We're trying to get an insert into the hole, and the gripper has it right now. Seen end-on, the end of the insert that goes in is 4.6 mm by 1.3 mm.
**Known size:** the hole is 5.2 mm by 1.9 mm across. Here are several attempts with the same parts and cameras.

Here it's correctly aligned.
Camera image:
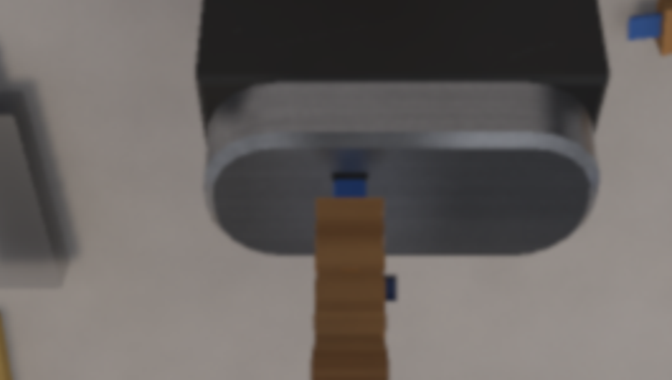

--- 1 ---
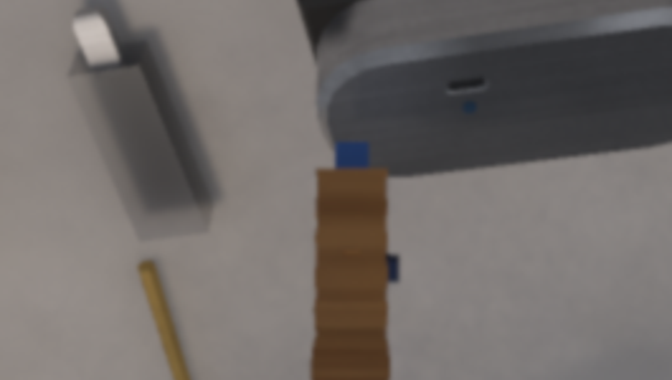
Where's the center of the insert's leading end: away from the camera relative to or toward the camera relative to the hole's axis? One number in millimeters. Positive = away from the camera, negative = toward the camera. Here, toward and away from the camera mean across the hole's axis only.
3
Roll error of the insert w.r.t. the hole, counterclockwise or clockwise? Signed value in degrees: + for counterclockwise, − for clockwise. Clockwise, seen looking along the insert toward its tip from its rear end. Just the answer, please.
-11.2
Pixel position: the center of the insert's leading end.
[352, 144]

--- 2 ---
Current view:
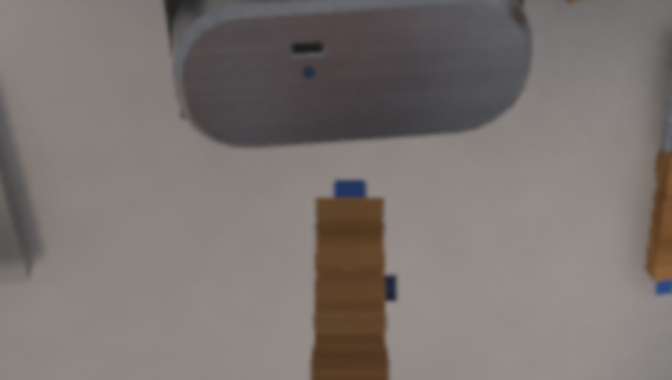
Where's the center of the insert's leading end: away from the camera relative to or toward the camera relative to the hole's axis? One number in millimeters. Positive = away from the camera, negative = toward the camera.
4
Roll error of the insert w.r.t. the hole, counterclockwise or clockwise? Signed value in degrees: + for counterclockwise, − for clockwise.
0.0
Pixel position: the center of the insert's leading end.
[349, 183]

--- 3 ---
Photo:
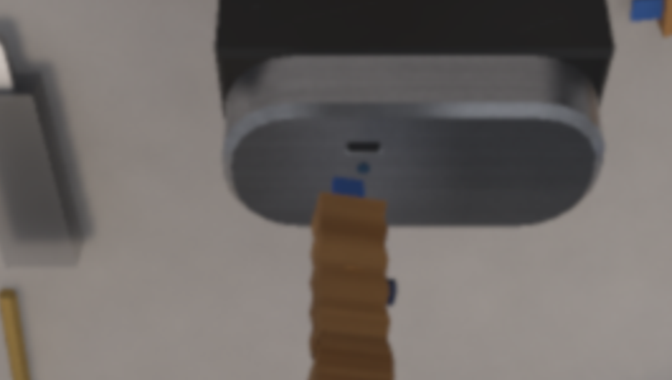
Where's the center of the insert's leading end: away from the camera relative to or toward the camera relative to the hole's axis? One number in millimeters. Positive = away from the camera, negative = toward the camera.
-3
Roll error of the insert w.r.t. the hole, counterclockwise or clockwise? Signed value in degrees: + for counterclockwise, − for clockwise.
-11.9
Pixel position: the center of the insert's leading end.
[348, 181]

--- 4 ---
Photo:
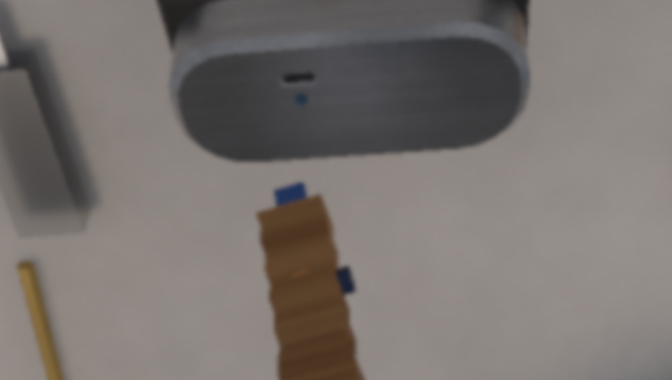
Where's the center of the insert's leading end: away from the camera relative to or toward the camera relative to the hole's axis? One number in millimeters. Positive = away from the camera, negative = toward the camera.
-4
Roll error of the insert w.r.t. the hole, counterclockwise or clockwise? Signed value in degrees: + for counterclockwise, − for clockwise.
7.9
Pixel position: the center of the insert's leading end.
[289, 188]

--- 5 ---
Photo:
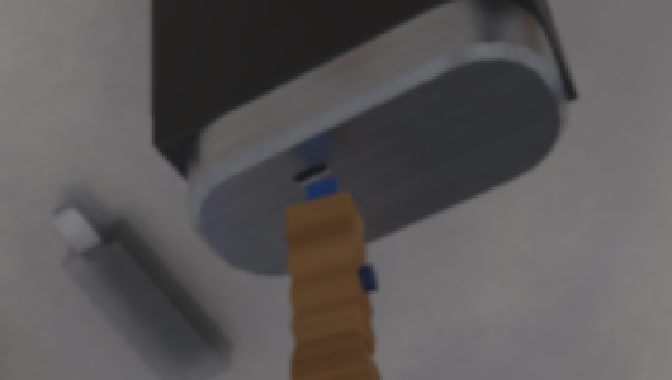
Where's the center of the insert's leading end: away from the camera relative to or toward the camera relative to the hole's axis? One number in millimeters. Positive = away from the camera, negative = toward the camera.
0
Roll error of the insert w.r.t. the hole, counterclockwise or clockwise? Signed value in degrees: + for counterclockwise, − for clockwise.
-9.6
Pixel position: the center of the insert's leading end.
[321, 184]

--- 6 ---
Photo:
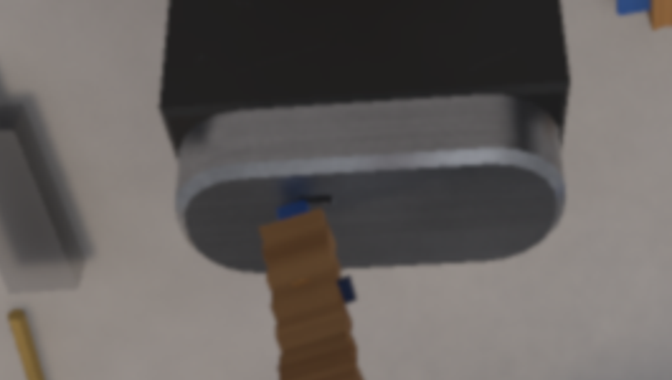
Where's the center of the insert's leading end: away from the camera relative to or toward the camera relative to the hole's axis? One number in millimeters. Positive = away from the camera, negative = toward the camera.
1
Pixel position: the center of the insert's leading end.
[292, 206]
